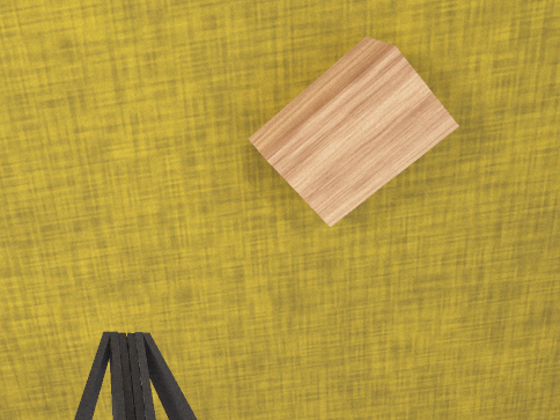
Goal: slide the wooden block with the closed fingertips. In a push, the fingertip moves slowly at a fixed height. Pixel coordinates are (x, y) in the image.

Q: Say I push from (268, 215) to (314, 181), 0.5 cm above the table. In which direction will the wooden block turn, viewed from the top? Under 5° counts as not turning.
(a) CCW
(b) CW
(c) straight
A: a
